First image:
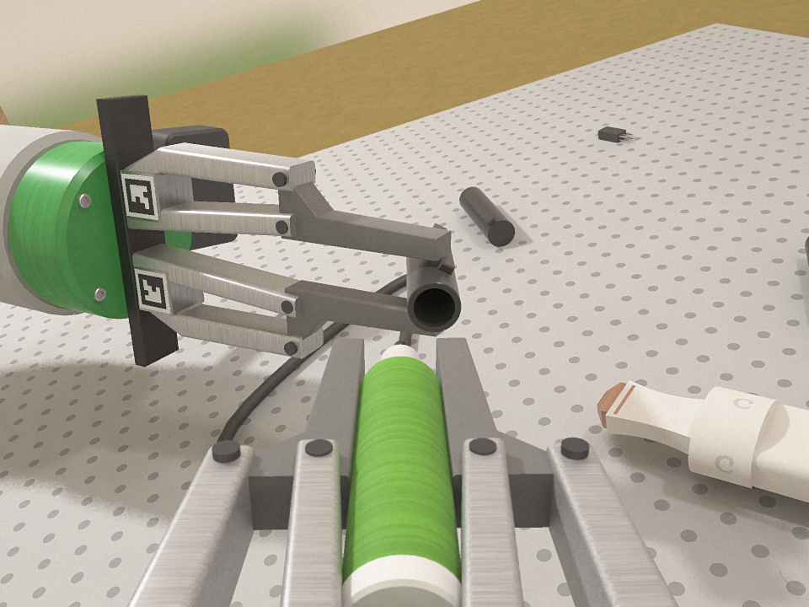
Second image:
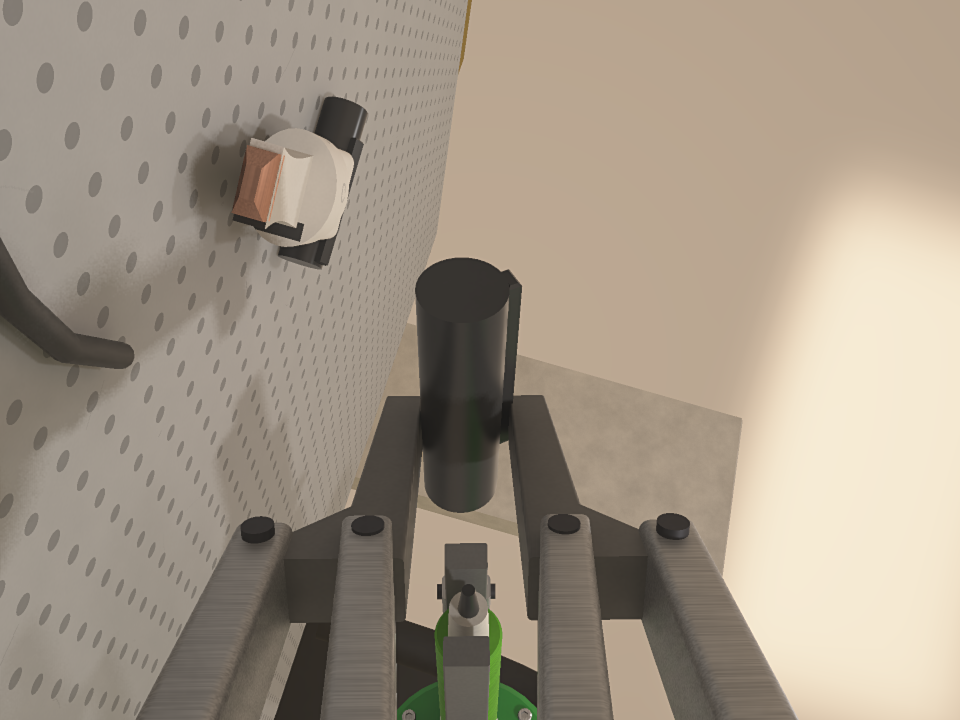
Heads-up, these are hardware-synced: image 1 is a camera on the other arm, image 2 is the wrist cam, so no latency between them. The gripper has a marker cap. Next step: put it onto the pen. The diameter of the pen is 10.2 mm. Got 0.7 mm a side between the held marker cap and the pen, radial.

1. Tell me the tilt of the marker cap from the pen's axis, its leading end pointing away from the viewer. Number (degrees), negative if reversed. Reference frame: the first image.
1
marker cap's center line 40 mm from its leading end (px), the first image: (429, 262)
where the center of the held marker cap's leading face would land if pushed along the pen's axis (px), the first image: (440, 351)
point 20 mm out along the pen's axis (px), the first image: (399, 315)
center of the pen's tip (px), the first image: (400, 346)
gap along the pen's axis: 30 mm
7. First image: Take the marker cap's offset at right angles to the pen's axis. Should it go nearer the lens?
Yes
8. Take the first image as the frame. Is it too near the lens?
No
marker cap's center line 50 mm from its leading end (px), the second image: (462, 313)
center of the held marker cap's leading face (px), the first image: (434, 307)
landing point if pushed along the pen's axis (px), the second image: (461, 552)
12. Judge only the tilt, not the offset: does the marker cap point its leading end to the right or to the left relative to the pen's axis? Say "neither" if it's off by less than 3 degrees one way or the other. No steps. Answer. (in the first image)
neither
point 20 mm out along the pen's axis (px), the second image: (468, 546)
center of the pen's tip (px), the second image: (468, 590)
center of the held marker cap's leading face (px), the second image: (460, 482)
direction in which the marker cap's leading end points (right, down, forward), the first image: [0.00, 0.36, -0.93]
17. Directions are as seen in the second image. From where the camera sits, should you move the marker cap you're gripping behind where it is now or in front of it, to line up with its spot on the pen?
In front
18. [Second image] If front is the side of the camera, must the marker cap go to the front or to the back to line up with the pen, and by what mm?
To the front, 10 mm.
